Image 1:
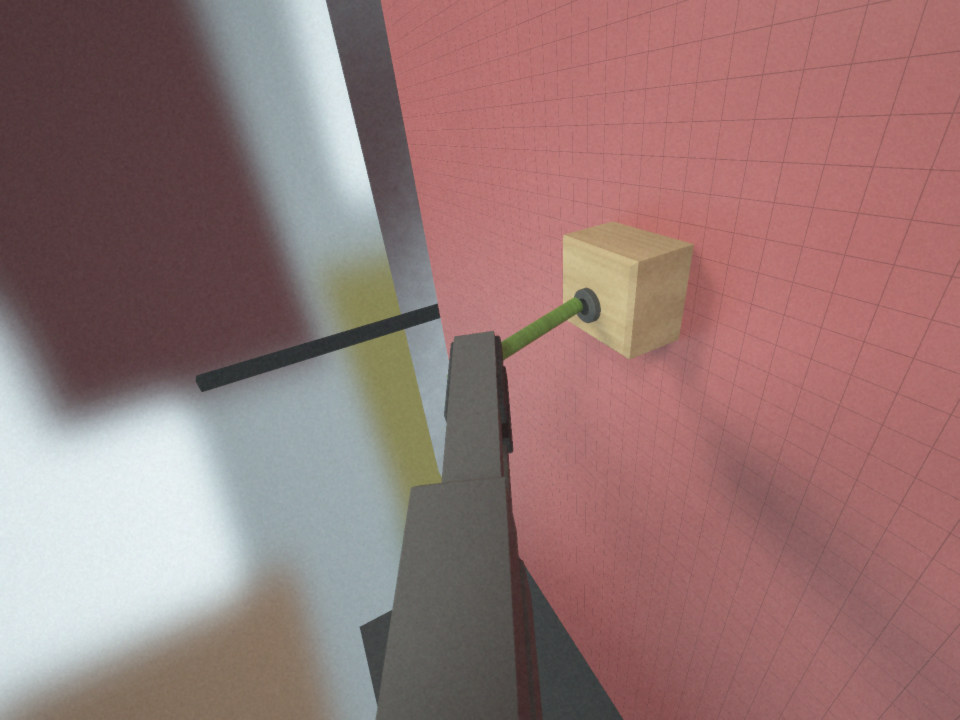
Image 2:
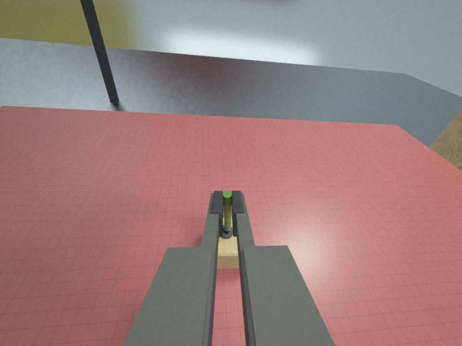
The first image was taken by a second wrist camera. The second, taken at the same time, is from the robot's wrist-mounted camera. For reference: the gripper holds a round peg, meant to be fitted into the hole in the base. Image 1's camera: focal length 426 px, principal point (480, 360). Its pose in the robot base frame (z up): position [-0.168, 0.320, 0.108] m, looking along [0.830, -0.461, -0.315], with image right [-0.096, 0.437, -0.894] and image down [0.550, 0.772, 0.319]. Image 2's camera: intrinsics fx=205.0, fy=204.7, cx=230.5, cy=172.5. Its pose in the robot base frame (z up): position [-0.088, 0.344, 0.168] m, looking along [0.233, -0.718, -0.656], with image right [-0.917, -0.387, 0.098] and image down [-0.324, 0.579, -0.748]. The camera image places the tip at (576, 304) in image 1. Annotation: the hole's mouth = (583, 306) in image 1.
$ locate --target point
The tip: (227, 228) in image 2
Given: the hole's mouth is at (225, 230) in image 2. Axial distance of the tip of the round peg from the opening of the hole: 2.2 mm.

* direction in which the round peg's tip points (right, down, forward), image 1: [0.78, -0.48, 0.40]
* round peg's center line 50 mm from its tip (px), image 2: (227, 195)
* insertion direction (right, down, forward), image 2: [-0.10, 0.75, 0.66]
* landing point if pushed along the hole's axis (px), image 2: (227, 229)
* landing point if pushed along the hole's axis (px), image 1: (582, 302)
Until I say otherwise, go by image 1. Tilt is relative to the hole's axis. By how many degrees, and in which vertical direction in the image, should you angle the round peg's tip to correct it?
10.7° down
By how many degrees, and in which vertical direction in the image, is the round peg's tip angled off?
10.7° up
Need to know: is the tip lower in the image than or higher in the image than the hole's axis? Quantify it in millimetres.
higher, 1.4 mm
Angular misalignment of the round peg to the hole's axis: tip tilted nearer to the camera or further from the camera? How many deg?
further, 6.5 degrees
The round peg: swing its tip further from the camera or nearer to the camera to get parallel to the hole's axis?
nearer
